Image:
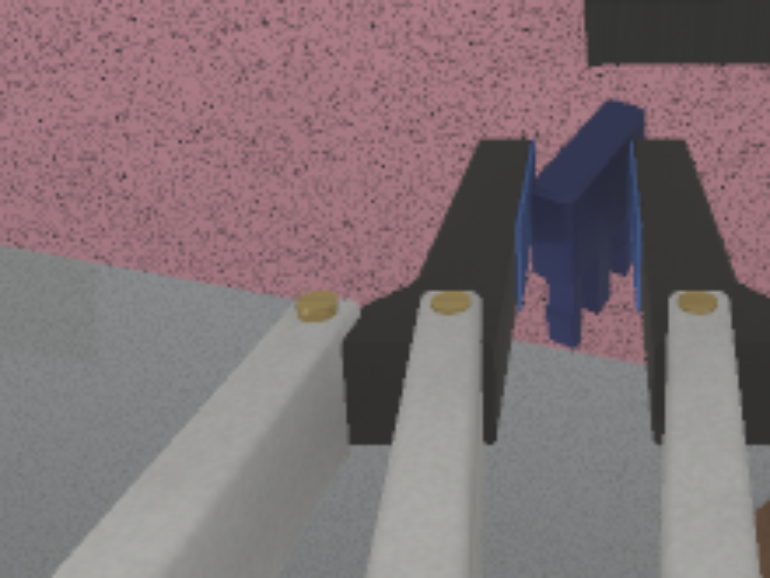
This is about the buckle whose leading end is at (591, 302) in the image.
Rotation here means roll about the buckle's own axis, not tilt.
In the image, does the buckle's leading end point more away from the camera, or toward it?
Away
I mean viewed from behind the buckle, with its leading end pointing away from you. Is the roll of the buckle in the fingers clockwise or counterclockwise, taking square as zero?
Clockwise
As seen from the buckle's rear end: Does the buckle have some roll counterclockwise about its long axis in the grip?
No
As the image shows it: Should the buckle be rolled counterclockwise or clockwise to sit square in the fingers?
Counterclockwise
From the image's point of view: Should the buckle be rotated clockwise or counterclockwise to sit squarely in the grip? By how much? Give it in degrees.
Counterclockwise, 28°
